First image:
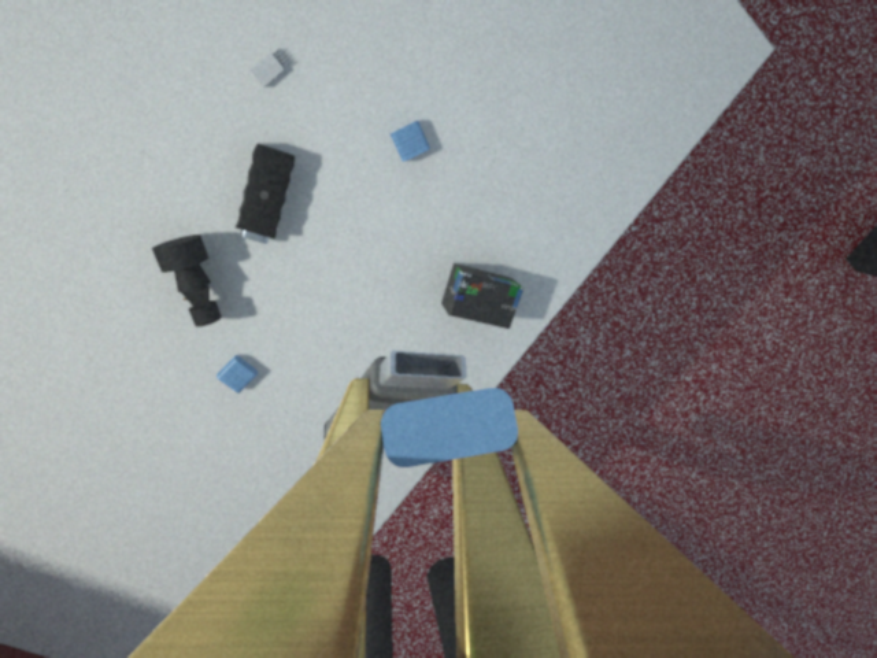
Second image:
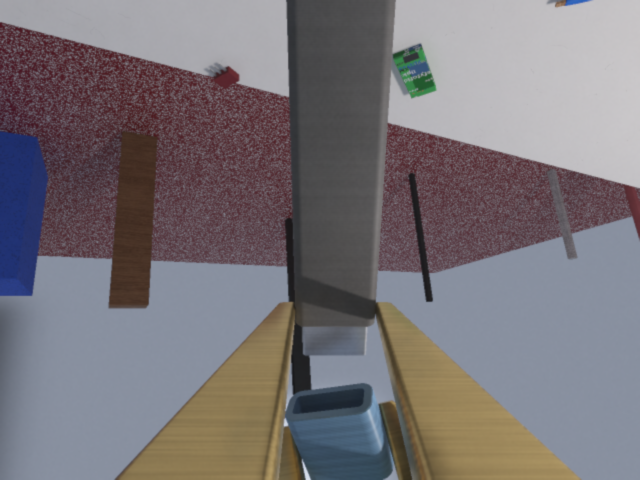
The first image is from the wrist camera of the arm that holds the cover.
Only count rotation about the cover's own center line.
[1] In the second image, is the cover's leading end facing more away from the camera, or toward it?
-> toward

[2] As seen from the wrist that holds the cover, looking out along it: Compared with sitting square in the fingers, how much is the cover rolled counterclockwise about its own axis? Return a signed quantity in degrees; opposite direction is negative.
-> +10

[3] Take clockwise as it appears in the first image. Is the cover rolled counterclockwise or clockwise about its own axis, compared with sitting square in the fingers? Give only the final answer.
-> counterclockwise
